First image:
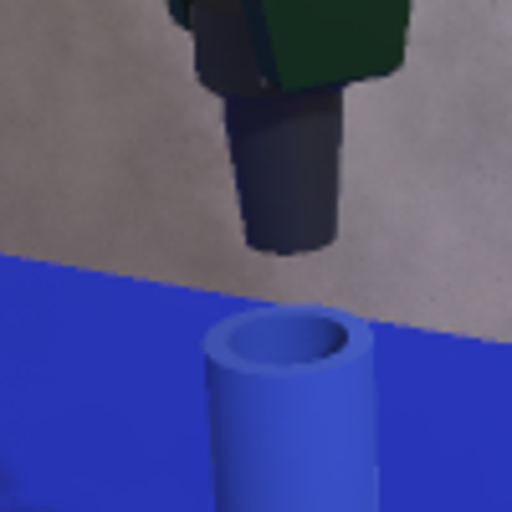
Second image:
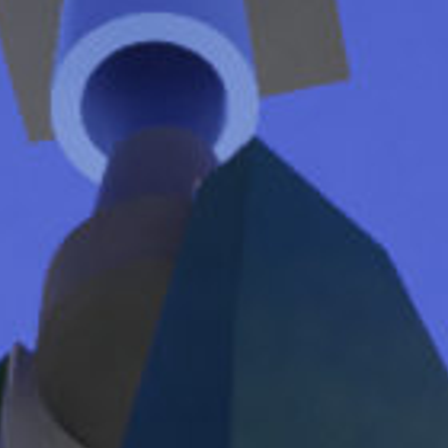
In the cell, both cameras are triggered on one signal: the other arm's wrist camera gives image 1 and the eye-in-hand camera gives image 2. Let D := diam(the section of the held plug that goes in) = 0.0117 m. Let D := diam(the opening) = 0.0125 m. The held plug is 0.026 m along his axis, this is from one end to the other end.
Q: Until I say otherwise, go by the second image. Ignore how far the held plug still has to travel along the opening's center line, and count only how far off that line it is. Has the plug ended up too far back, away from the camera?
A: Yes
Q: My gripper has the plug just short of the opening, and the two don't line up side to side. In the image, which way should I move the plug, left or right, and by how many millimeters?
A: Left, 0.6 mm
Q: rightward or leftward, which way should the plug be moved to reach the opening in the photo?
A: leftward
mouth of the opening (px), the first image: (288, 338)
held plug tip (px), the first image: (291, 237)
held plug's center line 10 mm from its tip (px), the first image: (285, 143)
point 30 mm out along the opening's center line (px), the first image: (274, 56)
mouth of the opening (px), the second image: (154, 108)
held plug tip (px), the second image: (163, 178)
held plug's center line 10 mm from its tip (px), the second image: (163, 244)
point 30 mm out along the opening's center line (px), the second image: (156, 309)
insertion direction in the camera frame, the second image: [-0.03, -0.32, 0.95]
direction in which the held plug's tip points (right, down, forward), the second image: [-0.02, -0.31, 0.95]
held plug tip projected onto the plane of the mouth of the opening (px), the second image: (162, 115)
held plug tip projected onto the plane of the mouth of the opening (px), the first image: (296, 336)
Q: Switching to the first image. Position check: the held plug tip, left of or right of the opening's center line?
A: right
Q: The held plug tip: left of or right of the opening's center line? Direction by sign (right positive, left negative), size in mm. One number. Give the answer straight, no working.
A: 0.8
